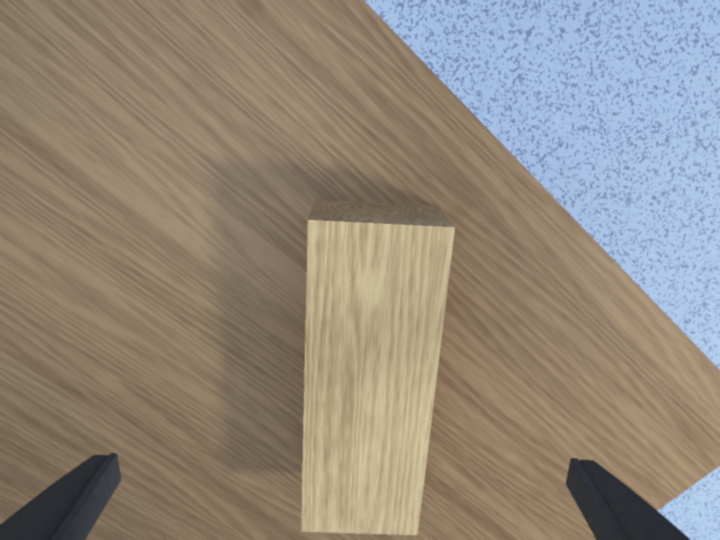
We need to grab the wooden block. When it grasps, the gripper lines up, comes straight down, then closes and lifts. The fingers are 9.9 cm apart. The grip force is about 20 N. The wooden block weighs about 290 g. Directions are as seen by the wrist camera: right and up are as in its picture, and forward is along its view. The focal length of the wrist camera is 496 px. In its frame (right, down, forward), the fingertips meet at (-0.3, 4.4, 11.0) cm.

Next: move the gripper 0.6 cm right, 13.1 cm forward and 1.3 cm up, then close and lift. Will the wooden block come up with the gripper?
Yes

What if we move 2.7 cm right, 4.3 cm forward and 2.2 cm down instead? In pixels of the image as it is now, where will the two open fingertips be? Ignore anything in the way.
(276, 482) and (597, 485)
